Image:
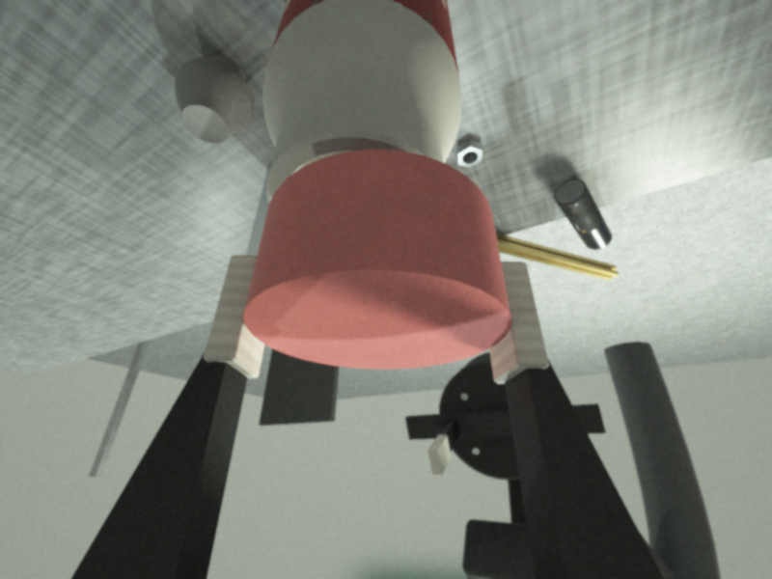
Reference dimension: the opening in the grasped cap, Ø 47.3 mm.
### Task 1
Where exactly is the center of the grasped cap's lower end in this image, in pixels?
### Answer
[379, 239]

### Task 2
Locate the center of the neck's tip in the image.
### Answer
[357, 210]

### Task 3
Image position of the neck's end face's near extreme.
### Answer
[357, 137]

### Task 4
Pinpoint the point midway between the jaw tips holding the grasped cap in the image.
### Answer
[378, 274]

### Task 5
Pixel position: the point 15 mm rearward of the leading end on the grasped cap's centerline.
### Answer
[378, 295]

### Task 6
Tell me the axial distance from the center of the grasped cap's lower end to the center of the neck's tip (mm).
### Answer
12

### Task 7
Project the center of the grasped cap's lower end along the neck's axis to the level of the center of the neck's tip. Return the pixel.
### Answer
[380, 202]

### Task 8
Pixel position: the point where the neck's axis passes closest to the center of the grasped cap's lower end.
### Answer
[355, 246]

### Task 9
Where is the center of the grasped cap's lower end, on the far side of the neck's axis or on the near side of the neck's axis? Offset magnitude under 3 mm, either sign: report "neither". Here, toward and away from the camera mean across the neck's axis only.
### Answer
near side

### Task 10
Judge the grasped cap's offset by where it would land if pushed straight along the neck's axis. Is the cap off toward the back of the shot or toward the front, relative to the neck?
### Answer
Toward the front

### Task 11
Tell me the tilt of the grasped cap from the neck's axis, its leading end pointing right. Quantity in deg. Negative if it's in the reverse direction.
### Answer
0

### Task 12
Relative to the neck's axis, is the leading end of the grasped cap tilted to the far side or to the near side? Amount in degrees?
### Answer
0°
